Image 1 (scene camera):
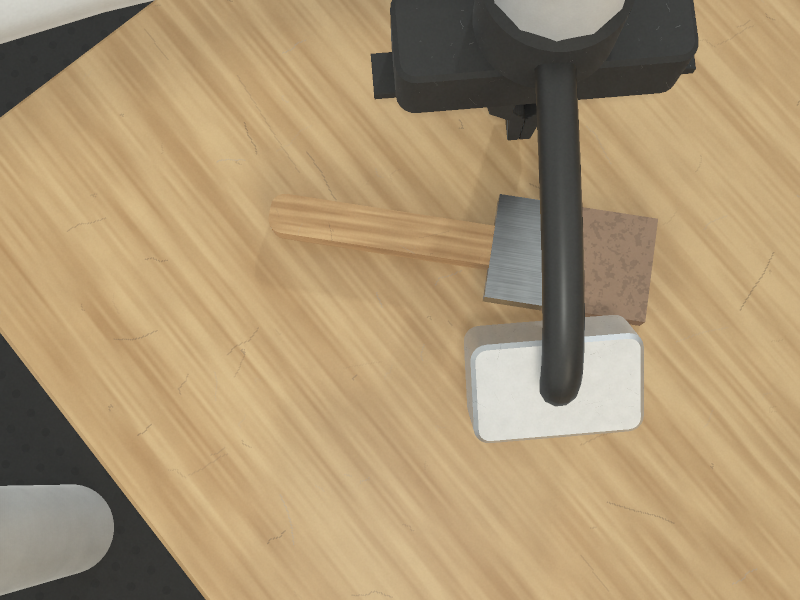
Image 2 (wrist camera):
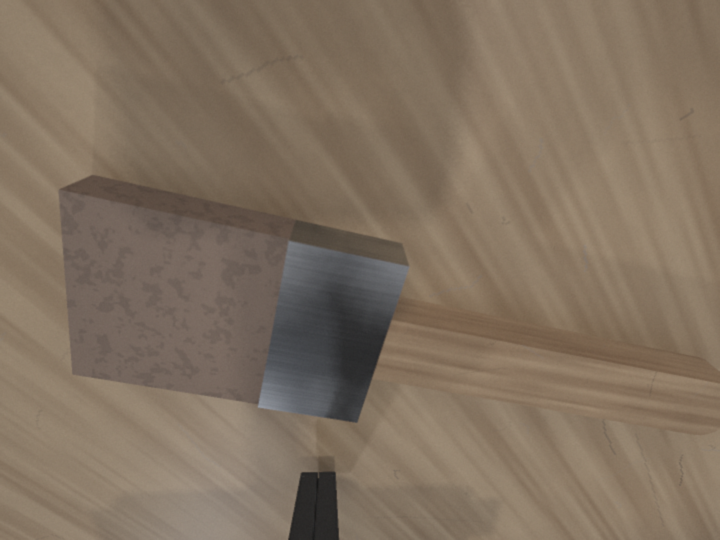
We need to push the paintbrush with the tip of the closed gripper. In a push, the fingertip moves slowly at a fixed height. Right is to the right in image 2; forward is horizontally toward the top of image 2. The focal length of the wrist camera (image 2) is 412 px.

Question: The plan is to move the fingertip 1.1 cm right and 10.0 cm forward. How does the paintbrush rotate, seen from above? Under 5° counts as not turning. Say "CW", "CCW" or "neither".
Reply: CW
